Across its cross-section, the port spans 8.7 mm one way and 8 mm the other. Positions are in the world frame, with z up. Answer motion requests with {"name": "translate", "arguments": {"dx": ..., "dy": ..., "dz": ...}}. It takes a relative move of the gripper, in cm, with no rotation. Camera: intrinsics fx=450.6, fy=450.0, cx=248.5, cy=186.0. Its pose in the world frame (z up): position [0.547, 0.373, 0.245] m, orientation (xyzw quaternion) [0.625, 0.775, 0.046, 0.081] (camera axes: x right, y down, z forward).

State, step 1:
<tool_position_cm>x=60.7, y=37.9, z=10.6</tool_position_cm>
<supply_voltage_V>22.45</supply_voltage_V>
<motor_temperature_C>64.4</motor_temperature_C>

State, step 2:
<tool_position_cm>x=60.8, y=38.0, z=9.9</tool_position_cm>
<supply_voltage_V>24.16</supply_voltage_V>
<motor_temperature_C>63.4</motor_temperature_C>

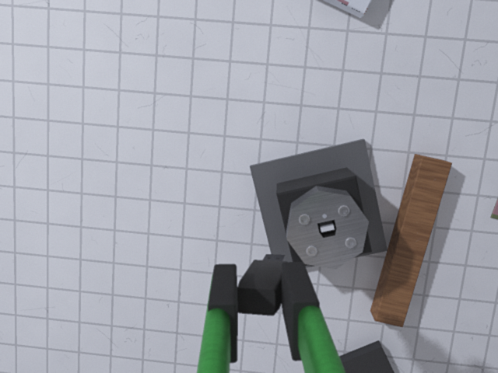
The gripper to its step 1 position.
{"name": "translate", "arguments": {"dx": -0.1, "dy": -0.1, "dz": 0.7}}

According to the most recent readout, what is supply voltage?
24.16 V

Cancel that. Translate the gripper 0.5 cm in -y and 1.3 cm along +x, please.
{"name": "translate", "arguments": {"dx": 1.3, "dy": -0.5, "dz": 0.0}}
